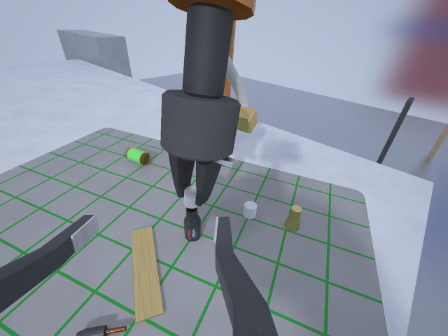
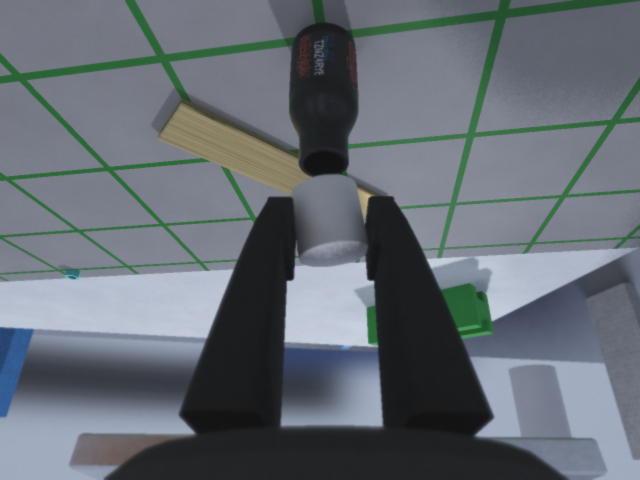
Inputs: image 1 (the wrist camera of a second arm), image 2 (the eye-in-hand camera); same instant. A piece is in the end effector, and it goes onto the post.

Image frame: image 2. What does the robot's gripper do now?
Swing the piece's back end 9° left and 5° towards the camera, pivoting on its leading end. Move the piece 0.7 mm away from the camera. Then push it straight on.

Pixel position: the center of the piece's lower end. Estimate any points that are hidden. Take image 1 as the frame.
(191, 202)

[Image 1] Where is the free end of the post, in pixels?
(191, 208)

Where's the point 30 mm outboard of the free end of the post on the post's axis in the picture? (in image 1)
(190, 190)

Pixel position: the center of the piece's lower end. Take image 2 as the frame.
(323, 191)

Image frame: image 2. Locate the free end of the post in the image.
(323, 164)

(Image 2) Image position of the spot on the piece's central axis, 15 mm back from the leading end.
(331, 239)

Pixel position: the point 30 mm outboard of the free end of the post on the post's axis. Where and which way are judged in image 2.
(323, 255)

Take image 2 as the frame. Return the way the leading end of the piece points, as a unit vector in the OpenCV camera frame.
[-0.14, -0.92, 0.37]

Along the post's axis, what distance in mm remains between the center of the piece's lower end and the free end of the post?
10.1 mm

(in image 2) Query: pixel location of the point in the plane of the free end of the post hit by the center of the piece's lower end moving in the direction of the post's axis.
(323, 163)

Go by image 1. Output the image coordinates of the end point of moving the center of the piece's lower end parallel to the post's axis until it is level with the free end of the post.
(192, 208)
